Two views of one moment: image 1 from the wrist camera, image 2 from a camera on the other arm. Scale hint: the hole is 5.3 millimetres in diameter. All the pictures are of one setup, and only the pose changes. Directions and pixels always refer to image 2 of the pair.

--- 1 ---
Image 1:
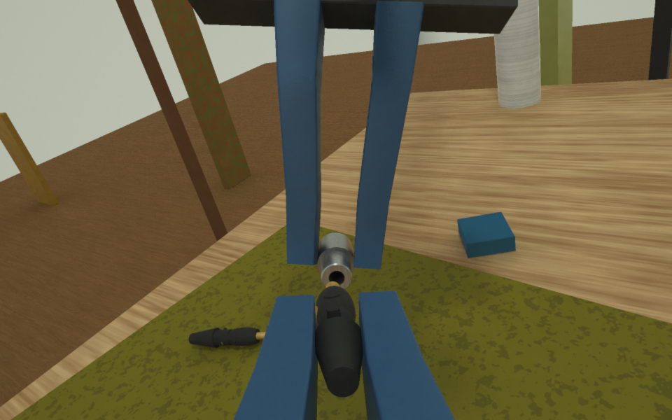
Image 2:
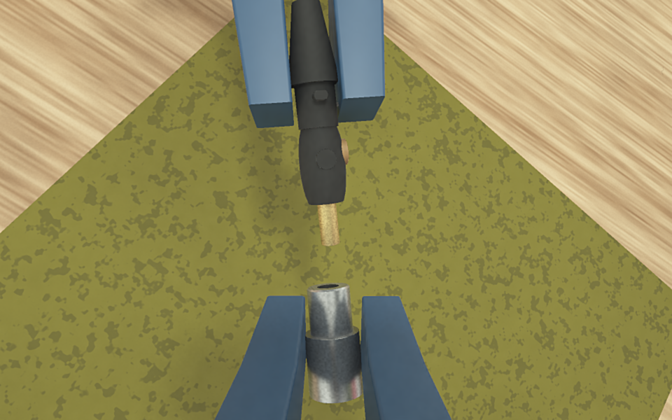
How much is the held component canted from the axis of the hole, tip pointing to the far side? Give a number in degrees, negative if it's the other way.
+8
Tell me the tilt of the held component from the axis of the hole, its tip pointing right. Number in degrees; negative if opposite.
+1
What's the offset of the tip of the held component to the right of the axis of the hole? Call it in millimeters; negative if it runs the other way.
+2
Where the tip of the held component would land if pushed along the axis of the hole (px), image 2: [334, 287]

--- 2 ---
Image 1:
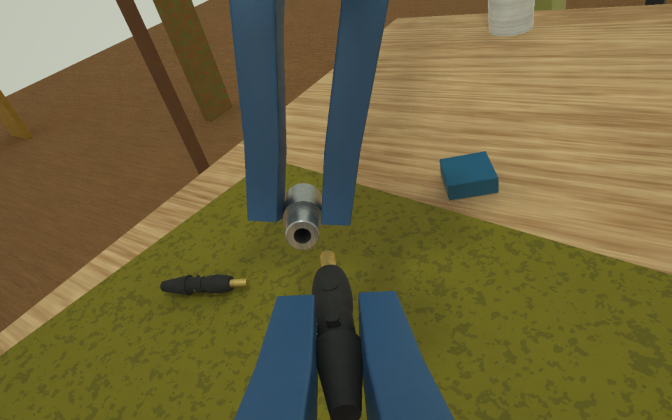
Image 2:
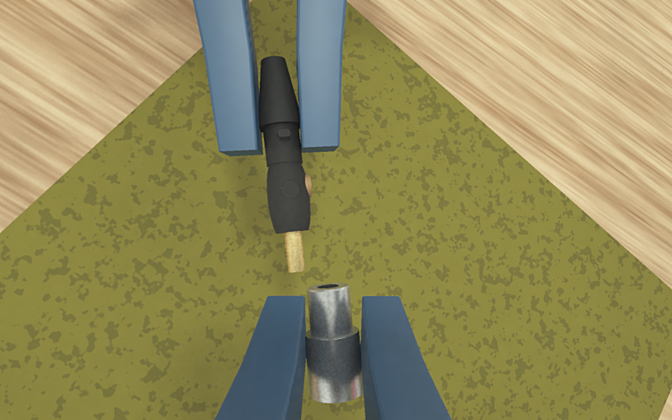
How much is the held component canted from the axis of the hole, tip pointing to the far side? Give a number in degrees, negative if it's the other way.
-3
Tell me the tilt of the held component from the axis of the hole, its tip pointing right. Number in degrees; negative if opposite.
+2
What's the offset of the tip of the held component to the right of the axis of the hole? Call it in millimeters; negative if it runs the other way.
-8
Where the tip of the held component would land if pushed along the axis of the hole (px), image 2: [298, 285]

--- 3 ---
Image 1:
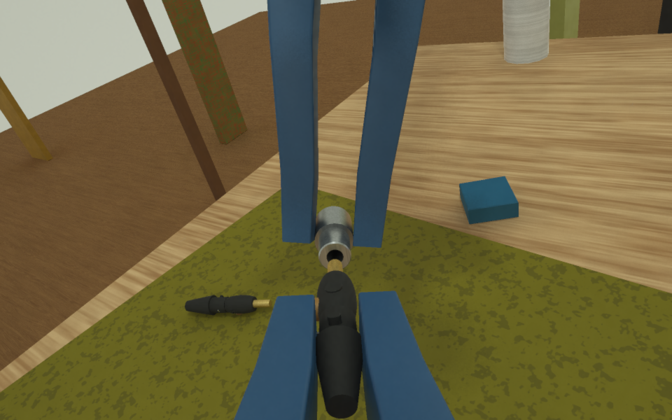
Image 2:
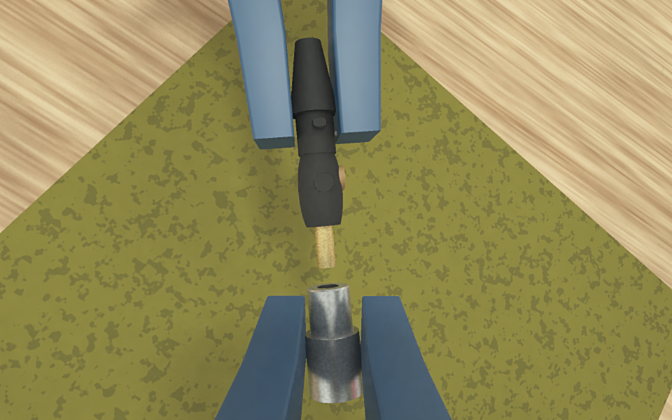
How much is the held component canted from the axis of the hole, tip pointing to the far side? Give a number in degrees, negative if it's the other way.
0
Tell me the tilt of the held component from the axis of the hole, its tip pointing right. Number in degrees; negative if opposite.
0
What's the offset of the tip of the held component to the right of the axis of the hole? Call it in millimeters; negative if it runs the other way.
0
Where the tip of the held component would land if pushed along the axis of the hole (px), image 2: [328, 286]

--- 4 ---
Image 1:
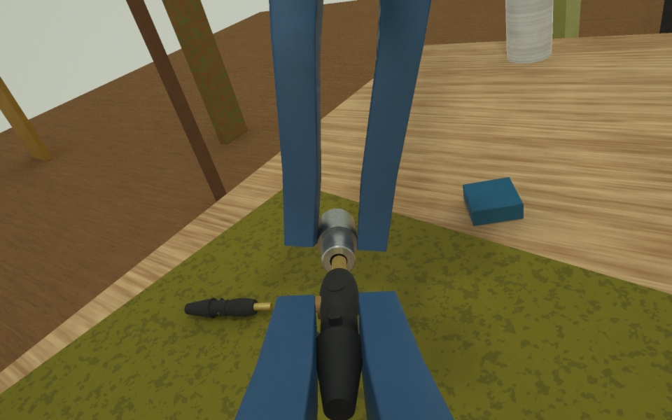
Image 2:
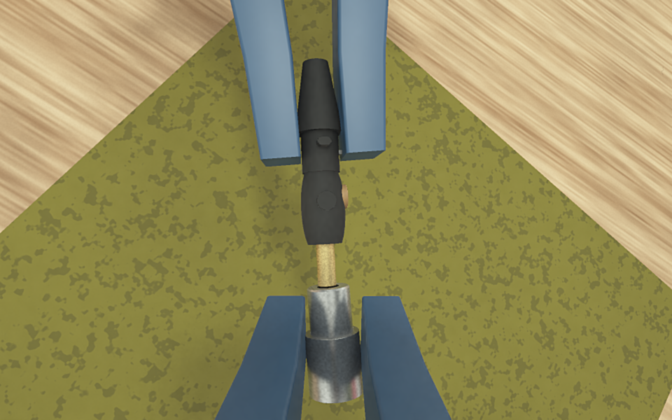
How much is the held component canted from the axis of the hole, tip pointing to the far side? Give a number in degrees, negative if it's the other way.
-2
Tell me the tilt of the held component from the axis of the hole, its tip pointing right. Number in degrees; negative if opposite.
-2
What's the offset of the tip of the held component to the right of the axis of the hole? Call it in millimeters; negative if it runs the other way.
0
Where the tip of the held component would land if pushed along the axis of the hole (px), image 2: [327, 286]

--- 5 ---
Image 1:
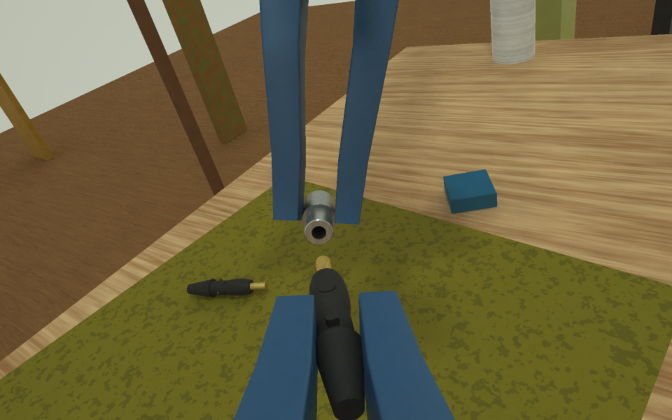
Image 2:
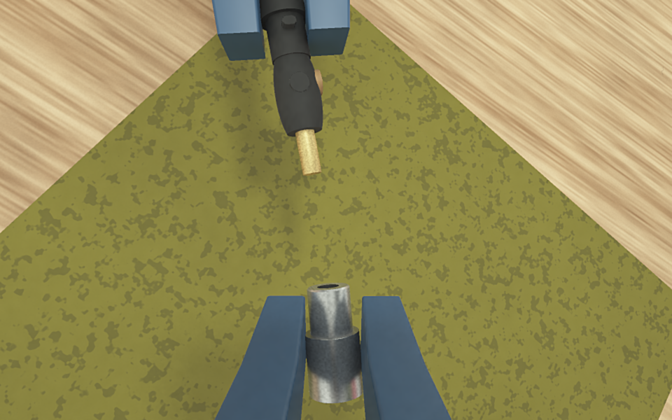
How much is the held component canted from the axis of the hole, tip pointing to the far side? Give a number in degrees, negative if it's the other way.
-3
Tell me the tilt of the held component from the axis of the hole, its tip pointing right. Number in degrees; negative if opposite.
+6
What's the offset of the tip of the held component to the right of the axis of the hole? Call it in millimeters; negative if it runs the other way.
-2
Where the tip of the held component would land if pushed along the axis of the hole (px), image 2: [322, 289]
